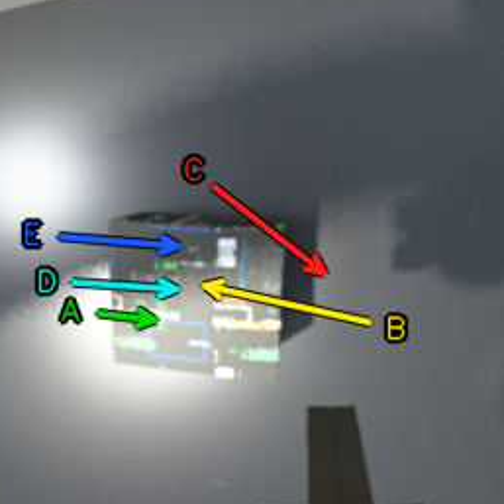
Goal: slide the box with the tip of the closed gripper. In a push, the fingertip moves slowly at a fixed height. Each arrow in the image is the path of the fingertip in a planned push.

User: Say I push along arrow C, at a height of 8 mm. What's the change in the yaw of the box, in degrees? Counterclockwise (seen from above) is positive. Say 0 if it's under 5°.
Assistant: -28
